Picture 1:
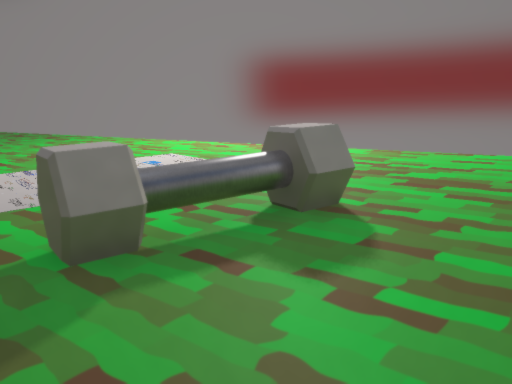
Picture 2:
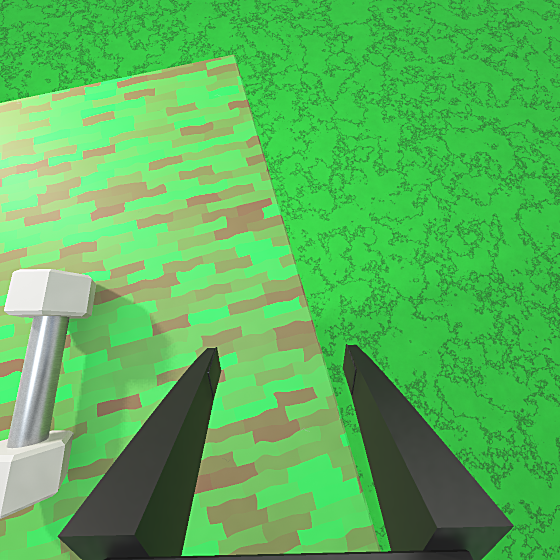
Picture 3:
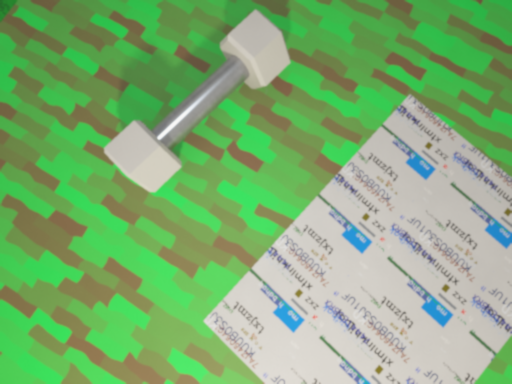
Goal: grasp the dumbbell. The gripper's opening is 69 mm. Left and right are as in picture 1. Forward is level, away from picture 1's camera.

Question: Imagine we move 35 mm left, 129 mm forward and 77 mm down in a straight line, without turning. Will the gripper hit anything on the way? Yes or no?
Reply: No
